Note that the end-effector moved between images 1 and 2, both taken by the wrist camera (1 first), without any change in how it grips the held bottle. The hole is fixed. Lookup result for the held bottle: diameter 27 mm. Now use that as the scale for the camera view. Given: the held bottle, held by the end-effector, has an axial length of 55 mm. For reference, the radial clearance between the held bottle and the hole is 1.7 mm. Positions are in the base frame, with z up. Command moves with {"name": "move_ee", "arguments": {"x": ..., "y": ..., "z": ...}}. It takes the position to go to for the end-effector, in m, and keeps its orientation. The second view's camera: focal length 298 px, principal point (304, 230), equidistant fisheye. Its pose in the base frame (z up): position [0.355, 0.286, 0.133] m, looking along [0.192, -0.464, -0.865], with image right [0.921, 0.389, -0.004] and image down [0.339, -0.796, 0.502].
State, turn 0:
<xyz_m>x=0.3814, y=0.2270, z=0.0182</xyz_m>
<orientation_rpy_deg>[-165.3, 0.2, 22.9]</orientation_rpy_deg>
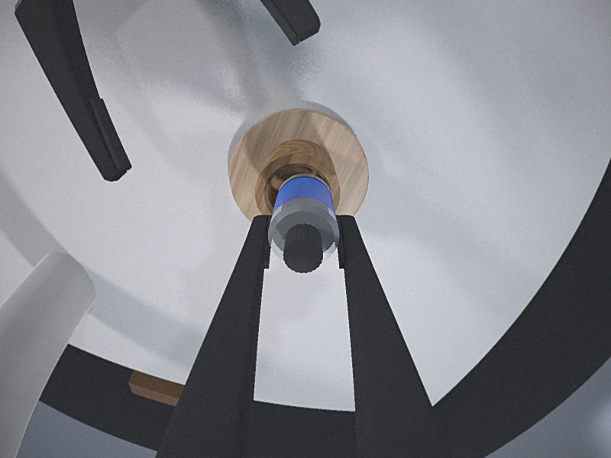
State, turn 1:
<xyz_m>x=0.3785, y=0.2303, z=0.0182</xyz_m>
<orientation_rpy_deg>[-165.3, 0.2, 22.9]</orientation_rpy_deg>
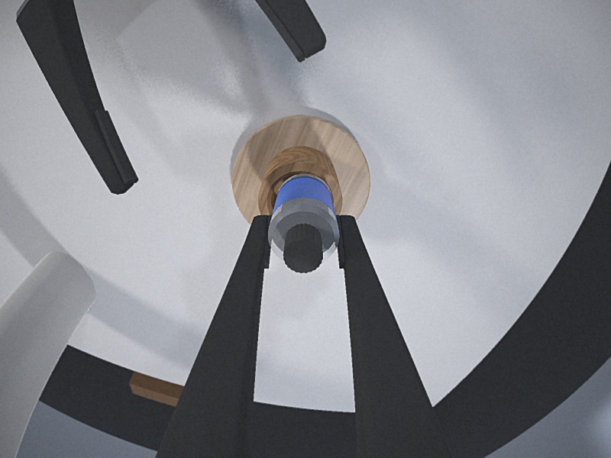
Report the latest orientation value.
[-165.3, 0.2, 22.9]
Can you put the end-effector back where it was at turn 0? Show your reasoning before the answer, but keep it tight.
Now at x=0.3785, y=0.2303, z=0.0182
Move by x=0.0029, y=-0.0033, z=0.0000
x: 0.3785 + 0.0029 = 0.3814
y: 0.2303 - 0.0033 = 0.2270
z: 0.0182 + 0.0000 = 0.0182
=> {"name": "move_ee", "arguments": {"x": 0.3814, "y": 0.2270, "z": 0.0182}}
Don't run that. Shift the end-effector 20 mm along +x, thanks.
{"name": "move_ee", "arguments": {"x": 0.3985, "y": 0.2303, "z": 0.0182}}
